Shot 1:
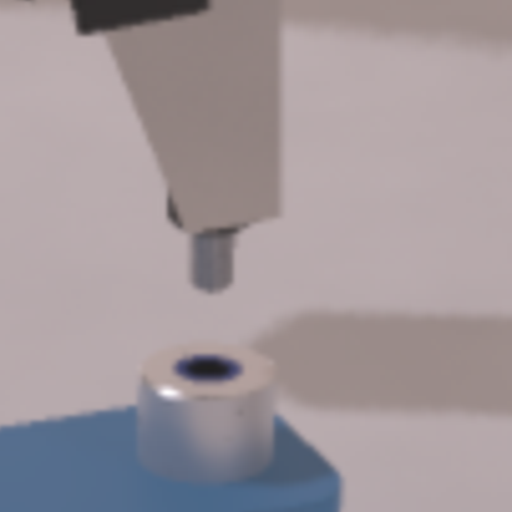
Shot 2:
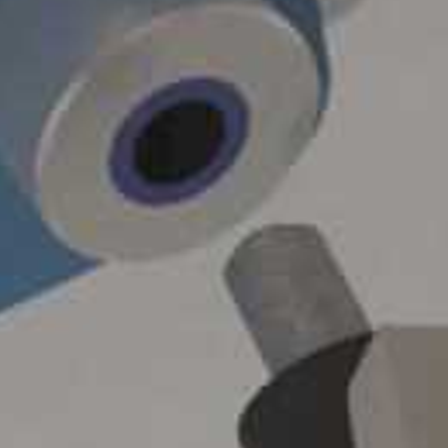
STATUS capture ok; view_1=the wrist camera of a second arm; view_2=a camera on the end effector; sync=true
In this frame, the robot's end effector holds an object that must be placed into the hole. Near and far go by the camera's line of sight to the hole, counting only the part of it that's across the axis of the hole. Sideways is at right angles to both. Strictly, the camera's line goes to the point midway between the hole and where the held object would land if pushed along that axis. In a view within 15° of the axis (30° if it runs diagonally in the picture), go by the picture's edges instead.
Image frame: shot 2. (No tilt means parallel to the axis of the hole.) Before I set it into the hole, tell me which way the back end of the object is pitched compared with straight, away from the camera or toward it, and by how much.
Away from the camera by 9°
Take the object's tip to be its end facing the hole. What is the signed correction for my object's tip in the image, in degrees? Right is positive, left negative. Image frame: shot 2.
-10°
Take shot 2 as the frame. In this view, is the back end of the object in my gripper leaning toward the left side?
Yes
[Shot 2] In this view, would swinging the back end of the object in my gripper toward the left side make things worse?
Yes
